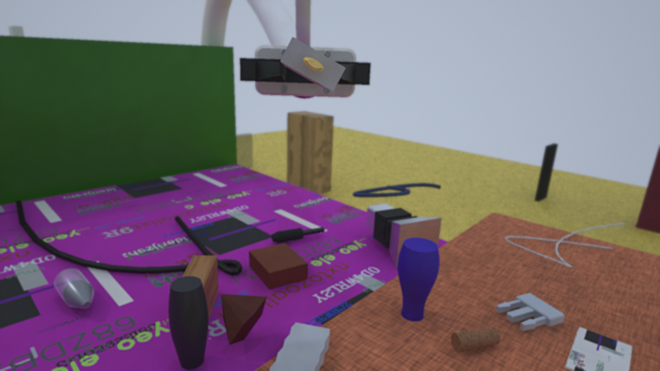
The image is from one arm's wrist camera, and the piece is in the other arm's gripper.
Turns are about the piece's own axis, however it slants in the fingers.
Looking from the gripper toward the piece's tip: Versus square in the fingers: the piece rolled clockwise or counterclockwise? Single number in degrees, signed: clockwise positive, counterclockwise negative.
-27
